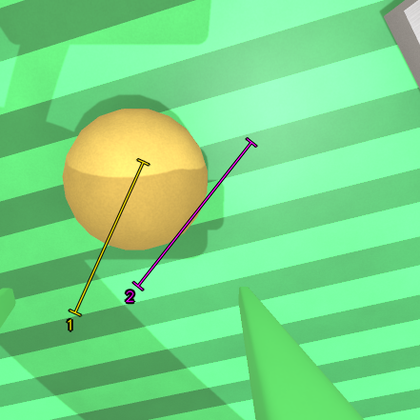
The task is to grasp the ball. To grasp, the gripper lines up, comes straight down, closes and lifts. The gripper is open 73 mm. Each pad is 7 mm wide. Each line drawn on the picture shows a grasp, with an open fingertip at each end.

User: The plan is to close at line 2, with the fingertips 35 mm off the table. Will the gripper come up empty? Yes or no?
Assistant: Yes
